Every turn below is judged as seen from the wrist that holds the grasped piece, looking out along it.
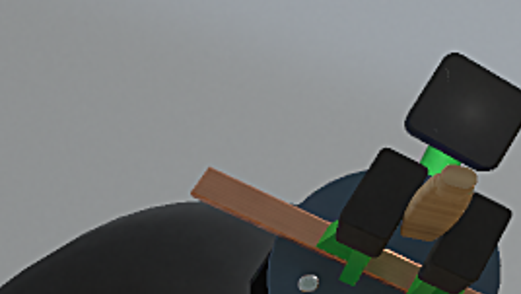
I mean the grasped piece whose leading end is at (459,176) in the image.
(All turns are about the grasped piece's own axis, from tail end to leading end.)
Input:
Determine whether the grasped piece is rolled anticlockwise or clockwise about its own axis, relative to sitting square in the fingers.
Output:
Clockwise
